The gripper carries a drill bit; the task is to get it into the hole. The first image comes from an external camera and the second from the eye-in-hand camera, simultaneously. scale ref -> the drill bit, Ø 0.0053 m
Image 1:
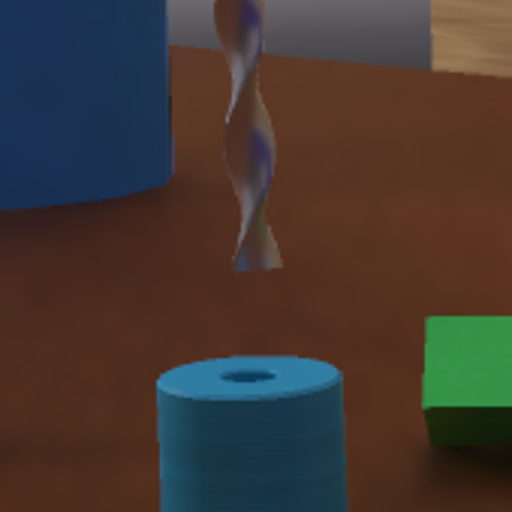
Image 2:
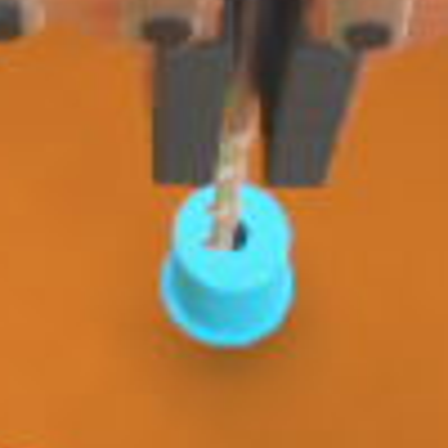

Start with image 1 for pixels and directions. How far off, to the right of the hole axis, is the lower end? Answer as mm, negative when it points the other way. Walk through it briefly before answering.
Lower end at (257,268), hole at (249,375)
Gap along the axis ≈ 9.3 mm
Pushed straight in, it lands at (260,360)
Its miss has a component of 11.8 px to the right
Scale that way ≈ 10.16 px/mm
Offset = 11.8 / 10.16 = 1.2 mm
Answer: 1.2
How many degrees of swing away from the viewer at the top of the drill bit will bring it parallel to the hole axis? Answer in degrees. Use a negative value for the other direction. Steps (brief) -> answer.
If it were straight, the drill bit would be seen about 80° from end-on
It's seen about 81° from end-on
Its top leans 81 - 80 = 1° away from the viewer, so its lower end points toward the viewer
Answer: -1
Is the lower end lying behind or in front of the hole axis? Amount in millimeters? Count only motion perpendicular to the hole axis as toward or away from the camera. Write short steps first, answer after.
Image 1: lower end at (257,268), hole at (249,375)
Image 2: lower end at (216,245), hole at (230,234)
Let g be the gap along the axis, d the offset away from image 1's camera, and s the offset to the right in image 1
s ≈ 1.2 mm
In image 1 it looks 10.5 mm out along the axis: 0.98 g + 0.21 d = 10.5
In image 2 it looks -1.9 mm out along the axis: 0.4 g - 0.91 d + 0.13 s = -1.9
Solving: g = 9.3 mm, d = 6.4 mm
Answer: Behind, 6.4 mm
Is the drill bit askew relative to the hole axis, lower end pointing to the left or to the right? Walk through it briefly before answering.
Lower end at (257,268)
20 mm back along its center line: (243,68)
If it were straight, that would be at (249,68)
The difference has a component of 5.8 px to the left
At about 10.12 px/mm, that's 5.8 / 10.12 = 0.6 mm
Its top leans asin(0.6 / 20) = 2° that way, so its lower end points to the right
Answer: Right
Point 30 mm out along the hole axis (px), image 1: (237,69)
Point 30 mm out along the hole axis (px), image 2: (239,144)
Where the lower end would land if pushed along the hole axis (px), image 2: (214,269)
